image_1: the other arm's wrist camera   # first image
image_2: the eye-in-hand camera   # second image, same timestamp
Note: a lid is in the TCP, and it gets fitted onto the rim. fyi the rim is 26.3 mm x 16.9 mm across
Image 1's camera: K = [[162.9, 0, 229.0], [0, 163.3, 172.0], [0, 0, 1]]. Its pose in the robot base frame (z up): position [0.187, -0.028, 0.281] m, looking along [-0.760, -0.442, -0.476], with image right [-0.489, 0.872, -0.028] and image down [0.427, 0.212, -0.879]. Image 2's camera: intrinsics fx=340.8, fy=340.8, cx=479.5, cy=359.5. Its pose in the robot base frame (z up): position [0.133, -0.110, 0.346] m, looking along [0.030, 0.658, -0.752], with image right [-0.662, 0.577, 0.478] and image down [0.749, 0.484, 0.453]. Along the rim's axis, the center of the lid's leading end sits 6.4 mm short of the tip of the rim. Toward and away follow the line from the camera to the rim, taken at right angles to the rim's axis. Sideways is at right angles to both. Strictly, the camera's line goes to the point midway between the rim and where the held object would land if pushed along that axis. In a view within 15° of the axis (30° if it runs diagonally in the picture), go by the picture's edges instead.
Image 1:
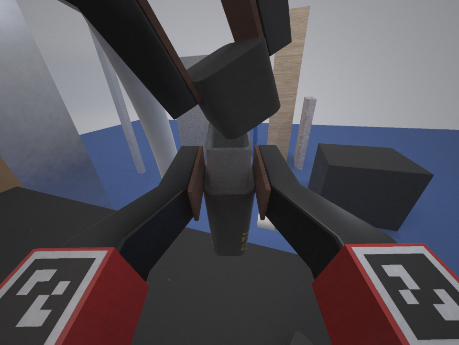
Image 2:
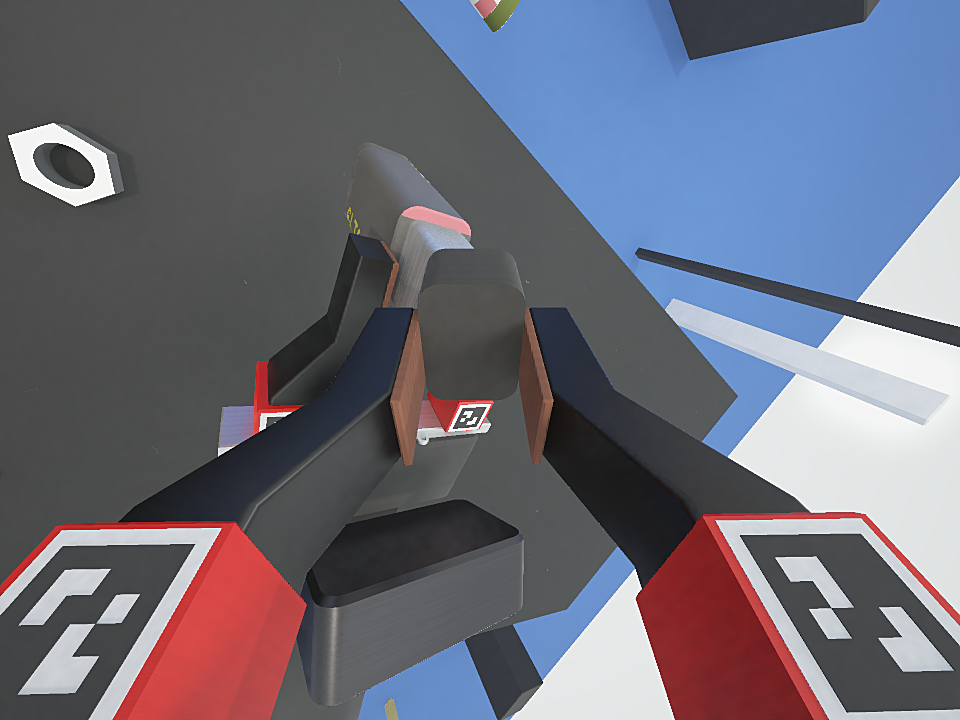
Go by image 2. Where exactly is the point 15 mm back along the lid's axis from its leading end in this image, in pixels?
(471, 338)
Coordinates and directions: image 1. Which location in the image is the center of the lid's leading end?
(238, 112)
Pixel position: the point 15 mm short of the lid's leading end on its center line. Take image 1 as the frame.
(221, 73)
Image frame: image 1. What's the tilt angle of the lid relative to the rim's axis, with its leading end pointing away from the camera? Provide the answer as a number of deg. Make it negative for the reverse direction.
+3.3
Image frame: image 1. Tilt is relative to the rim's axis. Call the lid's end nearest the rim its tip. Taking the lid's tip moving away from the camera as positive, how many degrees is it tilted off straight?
3.3°
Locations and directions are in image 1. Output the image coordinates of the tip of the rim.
(228, 131)
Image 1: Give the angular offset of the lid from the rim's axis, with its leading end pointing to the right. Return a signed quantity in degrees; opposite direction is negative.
+23.9
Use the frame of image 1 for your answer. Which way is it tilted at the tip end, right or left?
right
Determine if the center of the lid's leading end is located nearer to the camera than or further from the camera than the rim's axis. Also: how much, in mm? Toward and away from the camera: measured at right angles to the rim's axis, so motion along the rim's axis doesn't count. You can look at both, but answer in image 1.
Further, 3.0 mm
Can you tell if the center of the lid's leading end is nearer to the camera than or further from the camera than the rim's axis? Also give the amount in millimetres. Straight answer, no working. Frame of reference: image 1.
Further, 3.0 mm
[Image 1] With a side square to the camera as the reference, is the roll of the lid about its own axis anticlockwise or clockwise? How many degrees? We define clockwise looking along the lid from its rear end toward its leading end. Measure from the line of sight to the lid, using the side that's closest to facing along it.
Anticlockwise, 16.6 degrees
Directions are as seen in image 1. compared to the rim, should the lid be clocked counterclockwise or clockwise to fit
clockwise
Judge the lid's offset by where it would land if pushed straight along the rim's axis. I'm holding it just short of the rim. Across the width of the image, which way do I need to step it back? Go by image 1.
To the left.
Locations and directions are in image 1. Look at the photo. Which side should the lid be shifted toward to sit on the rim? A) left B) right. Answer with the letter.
A
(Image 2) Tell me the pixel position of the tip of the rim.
(446, 300)
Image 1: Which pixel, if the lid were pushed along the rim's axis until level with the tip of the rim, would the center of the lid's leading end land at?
(237, 127)
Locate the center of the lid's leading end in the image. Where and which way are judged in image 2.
(471, 306)
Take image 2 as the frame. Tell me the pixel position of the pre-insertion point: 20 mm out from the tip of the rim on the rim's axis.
(475, 346)
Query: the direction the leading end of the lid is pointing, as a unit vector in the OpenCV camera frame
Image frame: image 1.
[0.41, 0.64, 0.65]
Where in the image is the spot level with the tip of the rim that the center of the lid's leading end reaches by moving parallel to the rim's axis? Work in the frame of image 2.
(462, 293)
